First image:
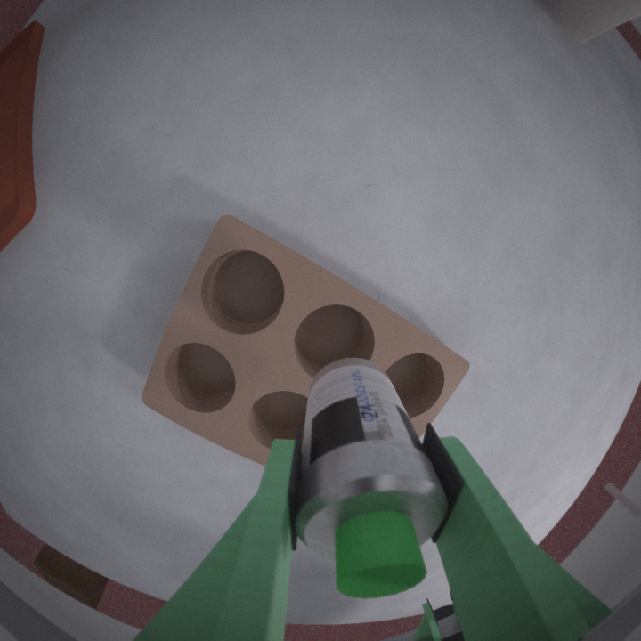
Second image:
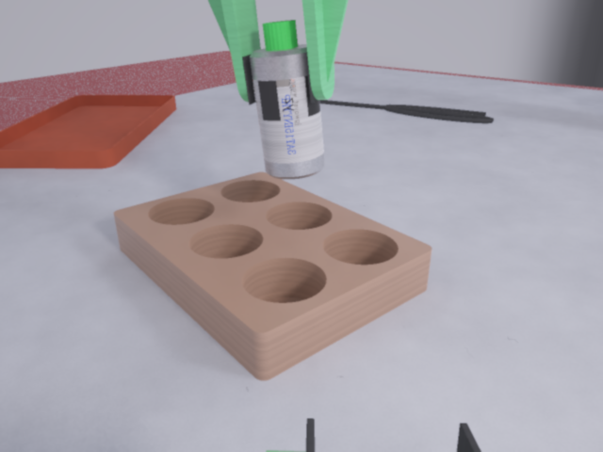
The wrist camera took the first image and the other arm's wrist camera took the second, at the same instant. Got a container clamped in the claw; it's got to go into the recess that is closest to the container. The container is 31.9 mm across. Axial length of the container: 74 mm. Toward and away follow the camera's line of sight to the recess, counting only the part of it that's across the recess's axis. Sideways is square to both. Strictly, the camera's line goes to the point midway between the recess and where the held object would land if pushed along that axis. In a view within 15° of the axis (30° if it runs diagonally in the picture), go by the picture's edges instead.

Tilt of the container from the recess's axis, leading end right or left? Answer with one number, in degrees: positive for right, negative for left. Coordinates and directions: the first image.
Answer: 6
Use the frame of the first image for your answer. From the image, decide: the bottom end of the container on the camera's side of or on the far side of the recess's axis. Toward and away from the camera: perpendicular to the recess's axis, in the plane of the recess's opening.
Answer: far side
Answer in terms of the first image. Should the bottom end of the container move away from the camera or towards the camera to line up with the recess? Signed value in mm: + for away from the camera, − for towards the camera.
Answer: -9.9
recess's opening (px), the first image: (335, 345)
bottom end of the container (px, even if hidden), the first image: (350, 394)
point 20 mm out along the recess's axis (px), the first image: (342, 360)
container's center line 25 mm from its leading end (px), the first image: (357, 432)
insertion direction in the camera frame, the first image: [-0.09, -0.22, 0.97]
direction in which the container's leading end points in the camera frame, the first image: [0.01, -0.23, 0.97]
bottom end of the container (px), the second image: (295, 170)
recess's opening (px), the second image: (299, 215)
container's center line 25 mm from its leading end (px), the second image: (290, 124)
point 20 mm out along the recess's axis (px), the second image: (298, 182)
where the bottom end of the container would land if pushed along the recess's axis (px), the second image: (295, 222)
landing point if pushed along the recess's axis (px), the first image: (338, 364)
